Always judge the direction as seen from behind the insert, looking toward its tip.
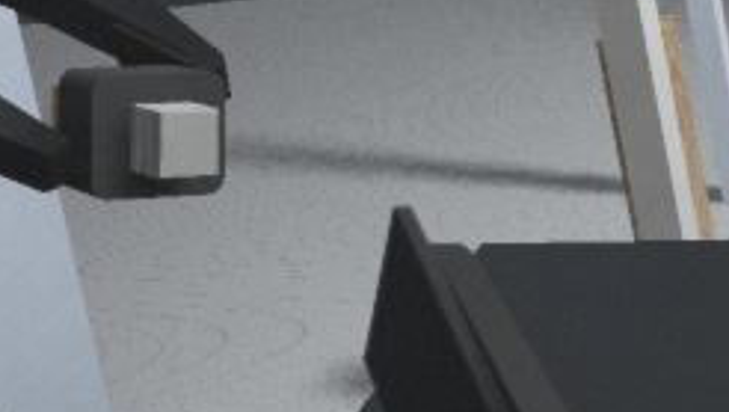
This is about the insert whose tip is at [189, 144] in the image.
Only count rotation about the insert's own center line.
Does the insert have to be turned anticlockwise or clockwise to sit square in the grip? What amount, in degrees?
21.5° clockwise
